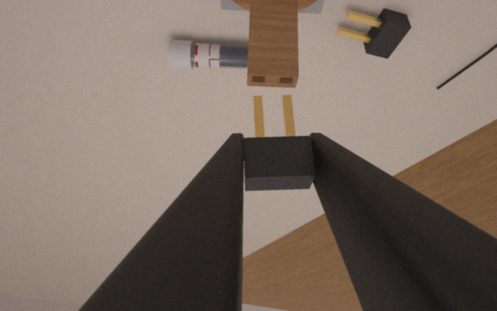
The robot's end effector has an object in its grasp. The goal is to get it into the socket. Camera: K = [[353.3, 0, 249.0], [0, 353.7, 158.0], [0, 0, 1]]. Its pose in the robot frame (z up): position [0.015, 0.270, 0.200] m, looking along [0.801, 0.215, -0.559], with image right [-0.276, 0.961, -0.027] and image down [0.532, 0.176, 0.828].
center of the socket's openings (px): (272, 81)
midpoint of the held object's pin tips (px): (272, 97)
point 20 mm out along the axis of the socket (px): (271, 123)
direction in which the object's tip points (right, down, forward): [-0.04, -0.90, 0.43]
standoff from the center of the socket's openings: 10 mm
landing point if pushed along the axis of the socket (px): (272, 77)
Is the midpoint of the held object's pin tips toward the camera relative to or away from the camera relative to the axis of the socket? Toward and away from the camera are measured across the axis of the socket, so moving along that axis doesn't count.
toward
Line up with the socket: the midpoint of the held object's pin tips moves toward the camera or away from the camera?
away
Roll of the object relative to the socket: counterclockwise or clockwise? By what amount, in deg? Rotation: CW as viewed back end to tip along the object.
counterclockwise, 1°
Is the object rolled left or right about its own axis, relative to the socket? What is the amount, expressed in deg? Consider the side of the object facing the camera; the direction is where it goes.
left, 1°
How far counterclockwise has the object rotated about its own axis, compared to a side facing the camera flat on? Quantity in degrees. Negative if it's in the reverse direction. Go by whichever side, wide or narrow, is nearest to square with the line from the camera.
-6
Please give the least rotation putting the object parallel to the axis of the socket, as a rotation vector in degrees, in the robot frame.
[2, 7, -1]
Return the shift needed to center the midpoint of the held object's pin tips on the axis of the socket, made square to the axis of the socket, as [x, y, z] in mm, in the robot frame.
[2.9, 0.9, -0.8]
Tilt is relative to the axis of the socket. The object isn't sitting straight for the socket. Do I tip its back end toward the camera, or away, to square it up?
Away
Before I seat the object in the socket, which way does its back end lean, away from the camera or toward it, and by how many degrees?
Toward the camera, by 6 degrees.
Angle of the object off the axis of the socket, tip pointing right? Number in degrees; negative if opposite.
-4
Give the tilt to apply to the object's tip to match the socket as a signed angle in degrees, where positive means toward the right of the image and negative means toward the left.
+4°
